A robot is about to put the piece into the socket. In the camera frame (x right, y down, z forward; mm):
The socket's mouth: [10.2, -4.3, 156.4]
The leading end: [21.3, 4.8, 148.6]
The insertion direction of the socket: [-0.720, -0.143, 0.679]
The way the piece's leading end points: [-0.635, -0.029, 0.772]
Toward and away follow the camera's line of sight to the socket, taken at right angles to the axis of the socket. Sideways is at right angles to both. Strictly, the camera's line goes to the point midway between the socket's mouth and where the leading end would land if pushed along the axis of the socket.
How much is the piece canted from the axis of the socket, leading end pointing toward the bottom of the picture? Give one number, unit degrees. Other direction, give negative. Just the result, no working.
6

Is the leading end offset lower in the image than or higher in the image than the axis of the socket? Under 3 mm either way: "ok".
lower

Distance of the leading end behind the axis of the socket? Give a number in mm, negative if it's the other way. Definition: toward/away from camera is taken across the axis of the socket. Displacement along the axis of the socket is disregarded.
2.7

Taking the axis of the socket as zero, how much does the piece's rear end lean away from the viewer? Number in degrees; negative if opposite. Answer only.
-8
